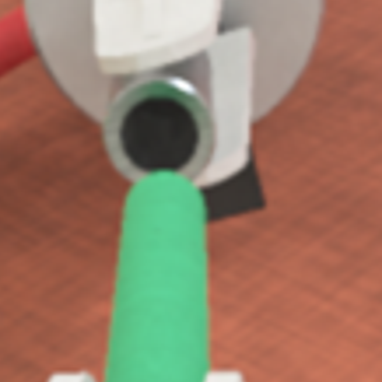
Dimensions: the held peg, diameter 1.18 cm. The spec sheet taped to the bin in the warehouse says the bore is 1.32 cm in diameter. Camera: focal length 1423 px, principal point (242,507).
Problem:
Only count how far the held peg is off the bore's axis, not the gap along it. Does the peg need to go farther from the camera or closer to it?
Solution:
Closer to the camera, by 3.6 mm.

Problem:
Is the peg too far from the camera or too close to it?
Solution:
Too far from the camera, by 3.6 mm.

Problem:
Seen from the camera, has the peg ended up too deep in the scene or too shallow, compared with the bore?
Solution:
Too deep

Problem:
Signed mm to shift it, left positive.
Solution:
1.3 mm

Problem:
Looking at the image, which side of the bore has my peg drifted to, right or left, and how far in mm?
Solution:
Right, 1.3 mm
